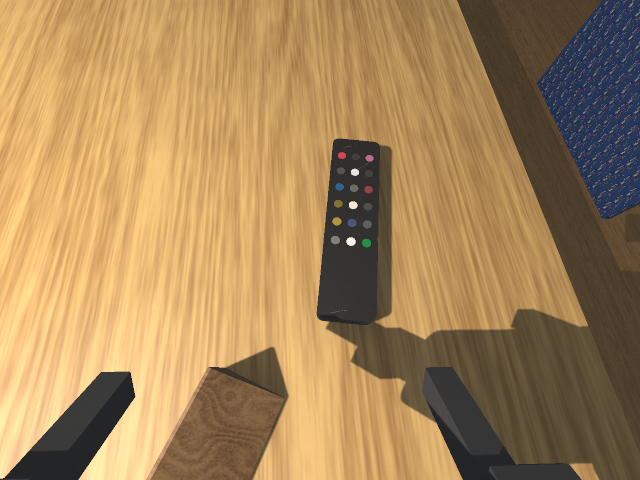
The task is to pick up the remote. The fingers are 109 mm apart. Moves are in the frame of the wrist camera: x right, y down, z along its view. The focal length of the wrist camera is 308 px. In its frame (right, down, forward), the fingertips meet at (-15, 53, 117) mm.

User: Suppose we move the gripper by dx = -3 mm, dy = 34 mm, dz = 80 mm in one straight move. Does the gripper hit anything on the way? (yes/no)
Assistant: yes
